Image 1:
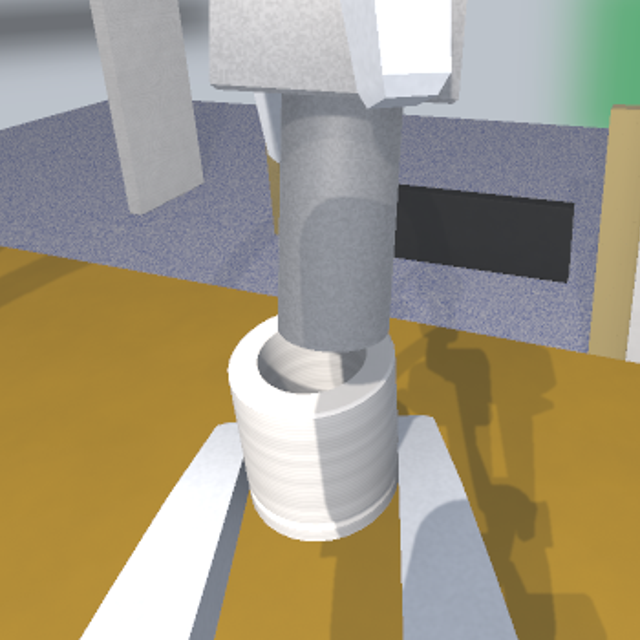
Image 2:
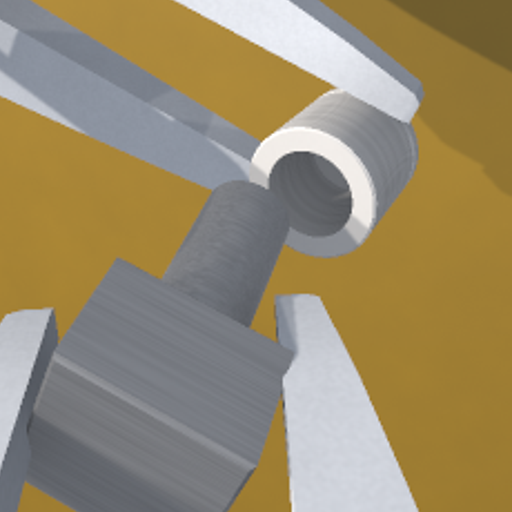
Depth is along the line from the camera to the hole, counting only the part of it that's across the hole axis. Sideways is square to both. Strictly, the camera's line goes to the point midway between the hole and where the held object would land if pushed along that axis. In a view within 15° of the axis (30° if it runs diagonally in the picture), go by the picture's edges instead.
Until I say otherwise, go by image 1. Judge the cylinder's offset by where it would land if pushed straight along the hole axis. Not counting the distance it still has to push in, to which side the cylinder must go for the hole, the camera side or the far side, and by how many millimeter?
To the far side, 5.7 mm.
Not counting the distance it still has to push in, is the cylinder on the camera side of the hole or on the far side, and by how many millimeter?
On the camera side, 5.7 mm.
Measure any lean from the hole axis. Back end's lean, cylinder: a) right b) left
a
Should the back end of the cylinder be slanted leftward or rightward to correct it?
It should be slanted leftward.
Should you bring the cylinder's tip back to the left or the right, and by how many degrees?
The right, 7°
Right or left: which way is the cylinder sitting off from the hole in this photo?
right
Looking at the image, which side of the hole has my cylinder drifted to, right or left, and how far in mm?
Right, 3.0 mm
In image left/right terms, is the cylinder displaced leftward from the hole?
No
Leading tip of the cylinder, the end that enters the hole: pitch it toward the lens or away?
Away
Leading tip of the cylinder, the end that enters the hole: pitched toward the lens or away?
Toward the lens
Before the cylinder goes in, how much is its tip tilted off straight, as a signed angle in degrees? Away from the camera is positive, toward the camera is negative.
-12°
